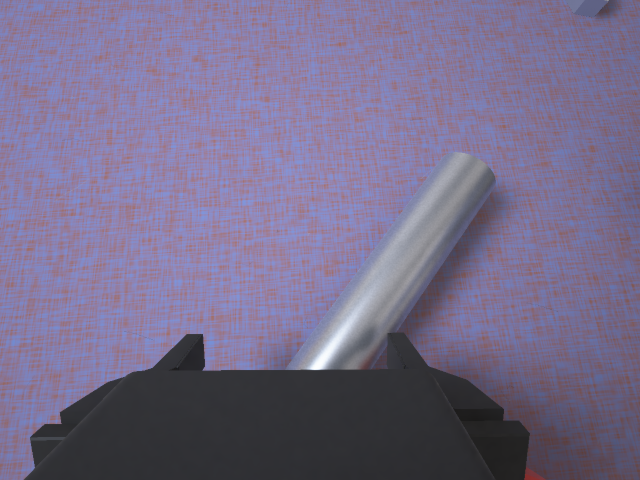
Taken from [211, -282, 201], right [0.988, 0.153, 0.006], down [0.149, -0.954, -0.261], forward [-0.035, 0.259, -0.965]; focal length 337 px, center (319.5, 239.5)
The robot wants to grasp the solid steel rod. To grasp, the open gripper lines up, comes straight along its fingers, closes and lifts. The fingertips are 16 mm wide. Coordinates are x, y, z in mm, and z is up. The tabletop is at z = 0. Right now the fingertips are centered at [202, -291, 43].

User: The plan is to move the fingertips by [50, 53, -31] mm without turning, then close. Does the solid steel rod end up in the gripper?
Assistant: No.

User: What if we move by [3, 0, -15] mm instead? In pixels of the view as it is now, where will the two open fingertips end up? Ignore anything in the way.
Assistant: [219, 349] and [386, 348]

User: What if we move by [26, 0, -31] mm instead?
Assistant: [270, 354] and [423, 353]
